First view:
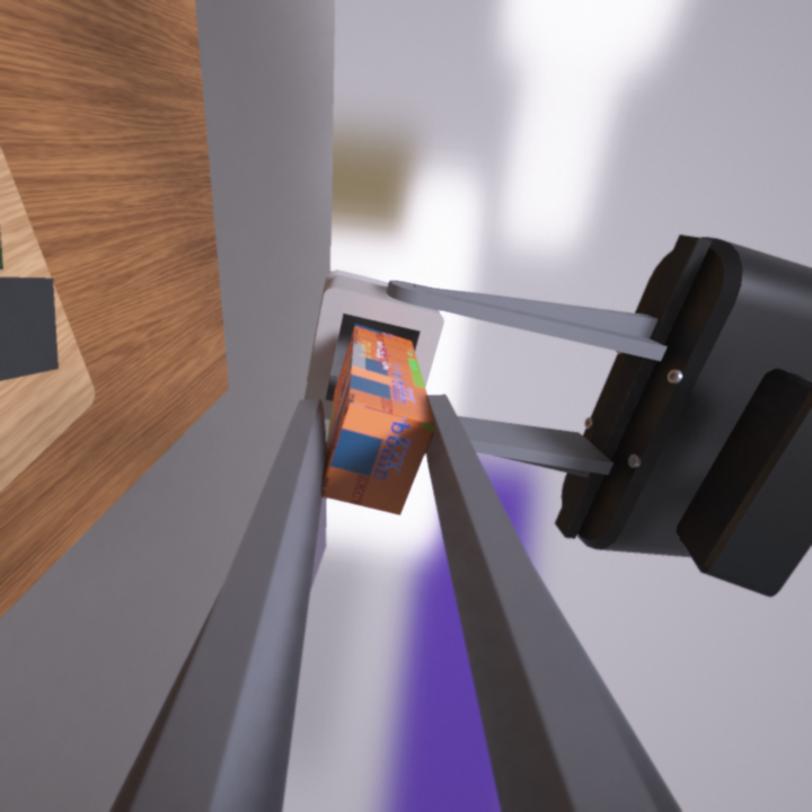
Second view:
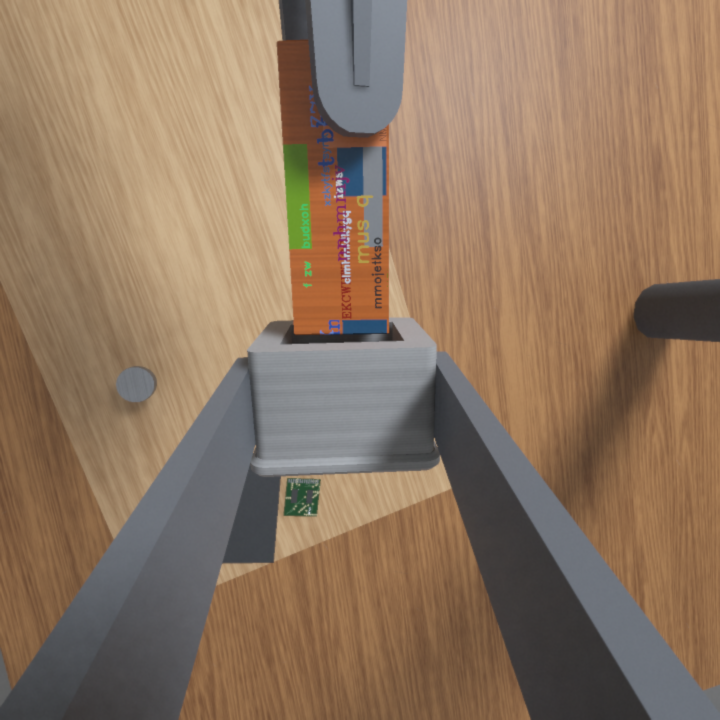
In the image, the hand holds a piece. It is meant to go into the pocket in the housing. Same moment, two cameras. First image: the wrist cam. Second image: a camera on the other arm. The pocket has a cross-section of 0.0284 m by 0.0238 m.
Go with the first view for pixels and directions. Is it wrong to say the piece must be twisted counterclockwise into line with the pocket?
No
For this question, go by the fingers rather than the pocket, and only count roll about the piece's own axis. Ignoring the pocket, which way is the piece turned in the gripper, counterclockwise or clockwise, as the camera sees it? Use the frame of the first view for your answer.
It's turned clockwise in the gripper.
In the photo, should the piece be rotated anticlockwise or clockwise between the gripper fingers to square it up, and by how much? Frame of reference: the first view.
It should be rotated 19.7° anticlockwise between the fingers.
